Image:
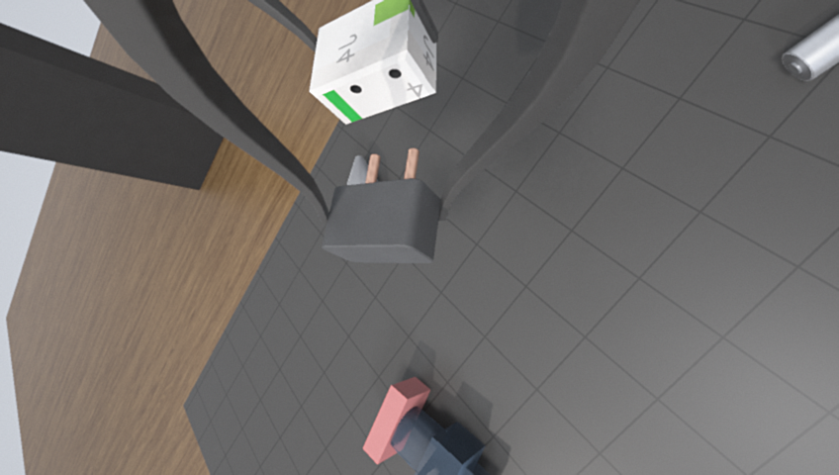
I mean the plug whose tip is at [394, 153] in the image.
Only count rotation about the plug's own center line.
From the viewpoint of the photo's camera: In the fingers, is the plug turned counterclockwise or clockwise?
counterclockwise
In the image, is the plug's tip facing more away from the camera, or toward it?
away
